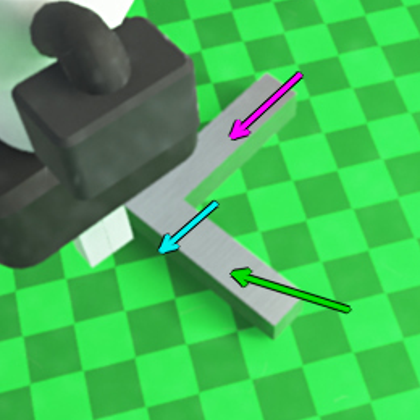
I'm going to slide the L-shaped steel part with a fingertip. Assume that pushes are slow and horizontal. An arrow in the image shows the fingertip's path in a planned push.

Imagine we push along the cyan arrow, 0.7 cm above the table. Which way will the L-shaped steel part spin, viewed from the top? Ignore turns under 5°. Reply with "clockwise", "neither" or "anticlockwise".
neither
